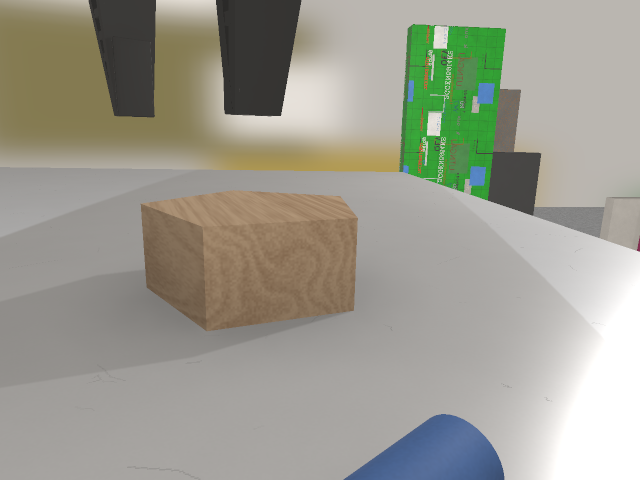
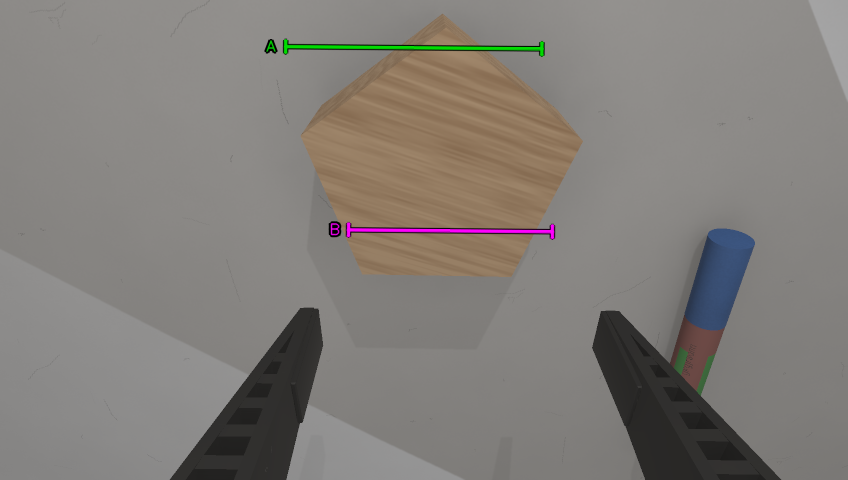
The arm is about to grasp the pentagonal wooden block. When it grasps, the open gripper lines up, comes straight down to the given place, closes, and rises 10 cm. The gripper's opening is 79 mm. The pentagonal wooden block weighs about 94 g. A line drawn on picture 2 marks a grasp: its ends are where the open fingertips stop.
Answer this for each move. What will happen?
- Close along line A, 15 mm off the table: It slips out as the fingers close.
